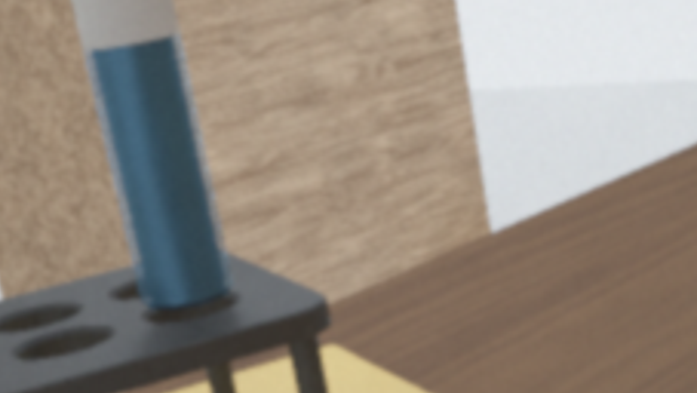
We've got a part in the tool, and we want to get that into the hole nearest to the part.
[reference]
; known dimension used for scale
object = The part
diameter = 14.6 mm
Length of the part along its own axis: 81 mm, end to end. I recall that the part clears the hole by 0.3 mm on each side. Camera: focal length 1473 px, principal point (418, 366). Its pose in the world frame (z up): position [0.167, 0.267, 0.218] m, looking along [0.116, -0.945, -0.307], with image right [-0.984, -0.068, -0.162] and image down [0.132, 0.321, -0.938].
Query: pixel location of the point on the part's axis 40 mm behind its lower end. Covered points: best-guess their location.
(132, 44)
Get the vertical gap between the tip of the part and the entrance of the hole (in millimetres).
2.9 mm
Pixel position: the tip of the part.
(189, 297)
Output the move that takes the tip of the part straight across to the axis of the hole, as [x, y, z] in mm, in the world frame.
[1.5, -5.4, 0.0]
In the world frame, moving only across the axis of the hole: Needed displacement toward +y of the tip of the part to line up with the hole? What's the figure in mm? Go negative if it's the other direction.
-5.4
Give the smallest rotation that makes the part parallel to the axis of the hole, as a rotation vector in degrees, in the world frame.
[0, 0, 0]
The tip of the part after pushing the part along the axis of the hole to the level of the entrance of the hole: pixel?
(192, 315)
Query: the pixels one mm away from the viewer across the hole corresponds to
1.5
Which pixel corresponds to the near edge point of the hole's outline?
(193, 317)
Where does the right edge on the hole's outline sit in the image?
(236, 297)
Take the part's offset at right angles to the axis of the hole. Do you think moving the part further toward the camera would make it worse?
Yes
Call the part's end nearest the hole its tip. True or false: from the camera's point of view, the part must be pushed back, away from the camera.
True
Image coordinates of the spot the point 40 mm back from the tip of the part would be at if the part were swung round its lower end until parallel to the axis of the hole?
(133, 44)
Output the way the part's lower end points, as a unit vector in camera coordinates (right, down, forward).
[0.16, 0.94, 0.31]
